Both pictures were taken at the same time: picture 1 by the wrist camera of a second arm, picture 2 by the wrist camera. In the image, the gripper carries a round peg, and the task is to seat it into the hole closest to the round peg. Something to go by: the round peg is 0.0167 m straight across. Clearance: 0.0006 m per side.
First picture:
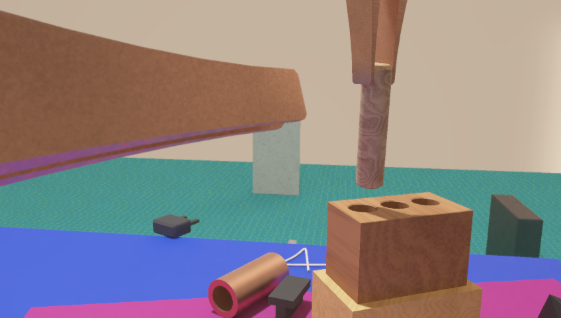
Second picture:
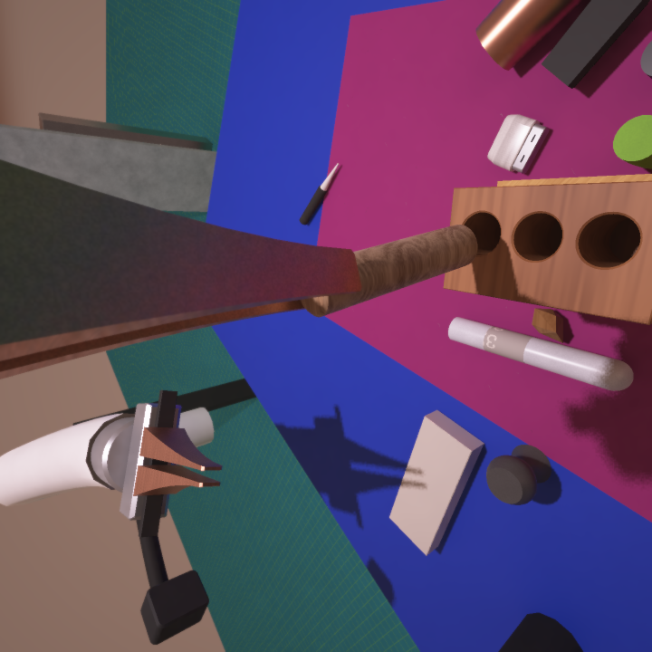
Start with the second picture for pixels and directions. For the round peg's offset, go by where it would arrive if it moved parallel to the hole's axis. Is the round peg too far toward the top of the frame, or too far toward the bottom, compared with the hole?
Too far toward the bottom

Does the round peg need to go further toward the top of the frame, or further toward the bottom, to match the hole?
Further toward the top

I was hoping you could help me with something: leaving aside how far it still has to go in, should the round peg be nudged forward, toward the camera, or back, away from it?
back

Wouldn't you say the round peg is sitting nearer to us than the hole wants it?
Yes

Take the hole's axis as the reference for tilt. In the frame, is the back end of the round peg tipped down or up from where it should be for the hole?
down

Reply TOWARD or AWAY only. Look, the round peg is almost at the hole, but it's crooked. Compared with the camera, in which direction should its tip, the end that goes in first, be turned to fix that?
AWAY
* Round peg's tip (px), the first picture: (369, 184)
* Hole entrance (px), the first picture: (362, 207)
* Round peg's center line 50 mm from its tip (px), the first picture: (374, 105)
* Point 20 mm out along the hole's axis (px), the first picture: (363, 176)
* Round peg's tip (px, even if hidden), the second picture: (461, 245)
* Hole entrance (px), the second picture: (479, 234)
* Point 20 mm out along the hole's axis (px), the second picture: (452, 234)
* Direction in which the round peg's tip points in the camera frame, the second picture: [0.81, -0.30, 0.51]
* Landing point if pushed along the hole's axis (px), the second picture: (482, 244)
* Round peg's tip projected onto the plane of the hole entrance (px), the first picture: (368, 209)
